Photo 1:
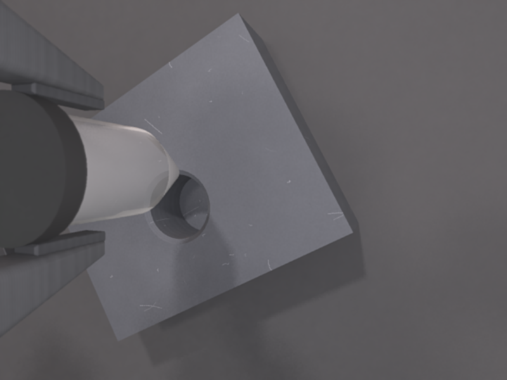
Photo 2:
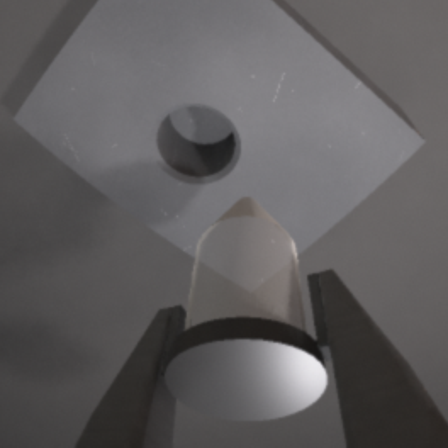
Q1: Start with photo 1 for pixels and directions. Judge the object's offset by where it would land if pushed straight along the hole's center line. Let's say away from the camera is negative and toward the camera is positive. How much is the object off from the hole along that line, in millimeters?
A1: +13 mm

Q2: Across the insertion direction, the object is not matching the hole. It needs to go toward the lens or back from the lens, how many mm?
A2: Back from the lens, 13 mm.

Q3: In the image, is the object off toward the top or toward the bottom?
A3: Top
